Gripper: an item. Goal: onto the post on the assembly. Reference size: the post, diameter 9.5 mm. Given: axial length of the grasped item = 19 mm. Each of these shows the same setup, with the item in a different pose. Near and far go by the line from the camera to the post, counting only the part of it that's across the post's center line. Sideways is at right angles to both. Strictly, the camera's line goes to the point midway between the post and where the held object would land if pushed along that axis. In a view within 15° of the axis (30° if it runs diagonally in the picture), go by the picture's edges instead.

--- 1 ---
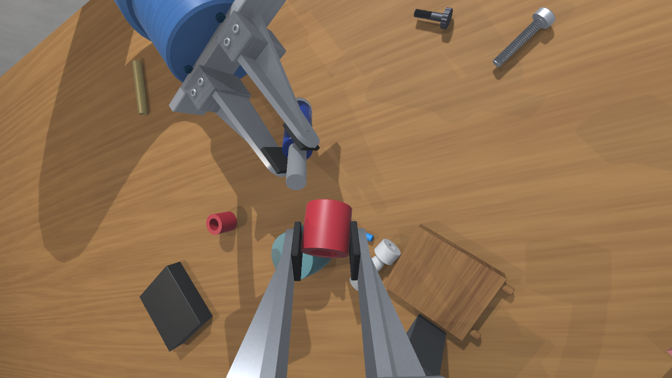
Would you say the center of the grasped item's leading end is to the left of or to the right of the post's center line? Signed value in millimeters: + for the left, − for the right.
-14.3
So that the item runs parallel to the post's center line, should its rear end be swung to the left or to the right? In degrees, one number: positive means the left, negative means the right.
-8
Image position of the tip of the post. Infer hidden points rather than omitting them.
(296, 182)
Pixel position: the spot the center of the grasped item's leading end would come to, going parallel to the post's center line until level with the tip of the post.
(327, 178)

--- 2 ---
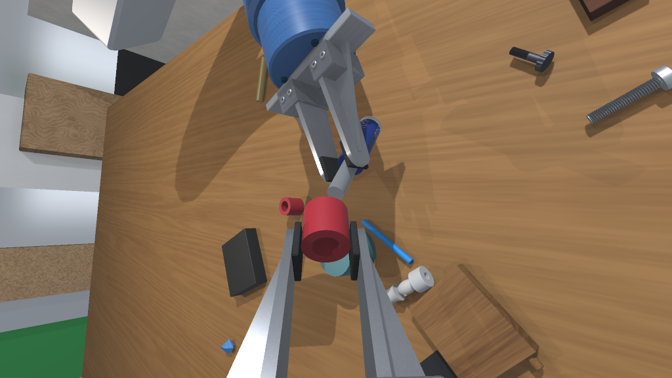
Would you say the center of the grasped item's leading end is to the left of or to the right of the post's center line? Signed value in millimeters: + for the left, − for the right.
-0.1
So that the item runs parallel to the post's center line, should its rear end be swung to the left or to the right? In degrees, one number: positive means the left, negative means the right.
19
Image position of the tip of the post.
(335, 193)
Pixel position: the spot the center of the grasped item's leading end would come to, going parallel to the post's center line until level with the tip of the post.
(345, 174)

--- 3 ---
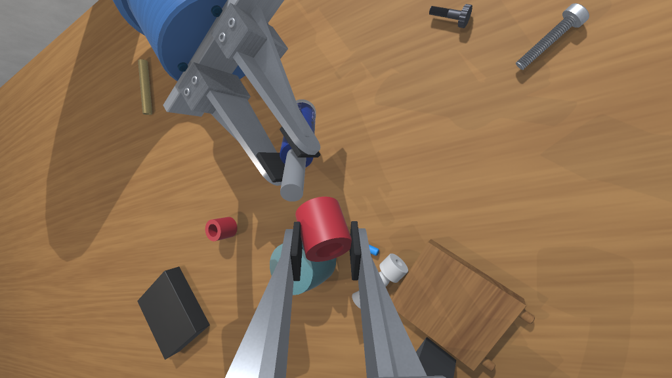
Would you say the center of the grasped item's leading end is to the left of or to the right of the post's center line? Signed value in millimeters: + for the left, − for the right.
-11.2
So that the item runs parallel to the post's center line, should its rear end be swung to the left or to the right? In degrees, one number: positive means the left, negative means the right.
17
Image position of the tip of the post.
(291, 193)
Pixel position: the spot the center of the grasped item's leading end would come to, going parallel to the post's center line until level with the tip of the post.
(317, 204)

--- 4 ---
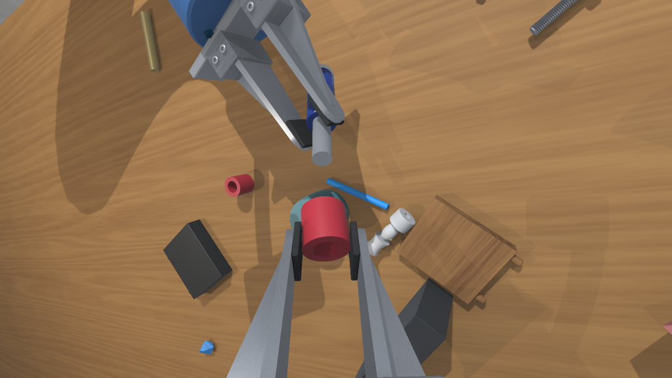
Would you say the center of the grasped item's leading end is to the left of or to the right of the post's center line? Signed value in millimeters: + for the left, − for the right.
0.0
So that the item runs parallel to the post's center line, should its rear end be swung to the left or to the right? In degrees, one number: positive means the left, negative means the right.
3
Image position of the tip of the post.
(322, 159)
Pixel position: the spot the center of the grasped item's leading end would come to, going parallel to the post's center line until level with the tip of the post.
(322, 167)

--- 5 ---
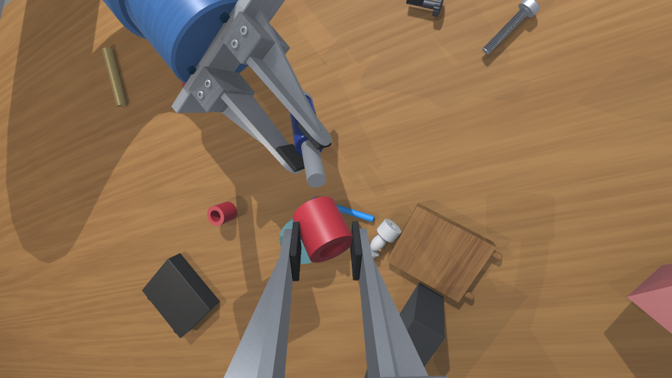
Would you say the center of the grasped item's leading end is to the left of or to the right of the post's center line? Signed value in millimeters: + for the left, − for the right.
3.8
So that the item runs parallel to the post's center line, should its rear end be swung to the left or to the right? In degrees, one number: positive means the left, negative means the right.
14
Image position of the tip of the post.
(316, 180)
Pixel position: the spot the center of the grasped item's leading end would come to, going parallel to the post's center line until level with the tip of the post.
(306, 170)

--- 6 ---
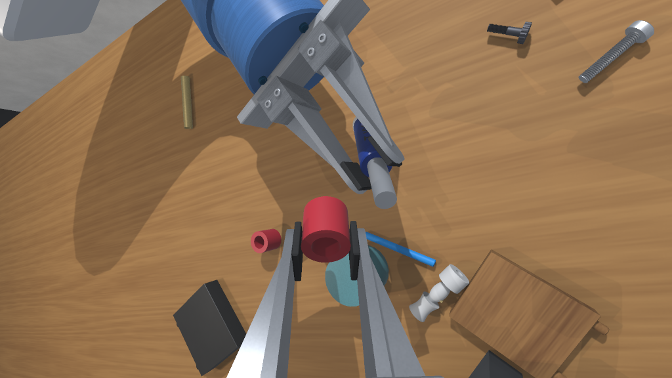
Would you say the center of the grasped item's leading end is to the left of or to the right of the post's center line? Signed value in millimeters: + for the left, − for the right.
26.0
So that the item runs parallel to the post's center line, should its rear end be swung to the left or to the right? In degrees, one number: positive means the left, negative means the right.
0
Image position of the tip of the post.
(385, 200)
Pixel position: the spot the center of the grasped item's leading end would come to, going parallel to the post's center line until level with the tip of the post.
(325, 211)

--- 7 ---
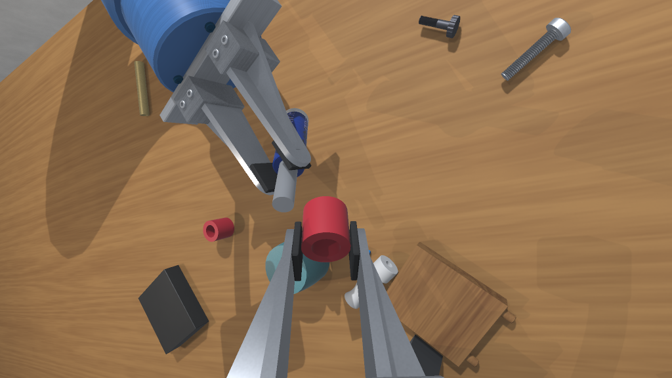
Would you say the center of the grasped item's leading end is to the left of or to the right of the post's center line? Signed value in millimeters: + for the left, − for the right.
-18.4
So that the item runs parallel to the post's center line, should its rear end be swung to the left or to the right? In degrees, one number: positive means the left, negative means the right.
0
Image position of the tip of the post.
(283, 204)
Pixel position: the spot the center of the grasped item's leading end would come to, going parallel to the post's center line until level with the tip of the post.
(325, 203)
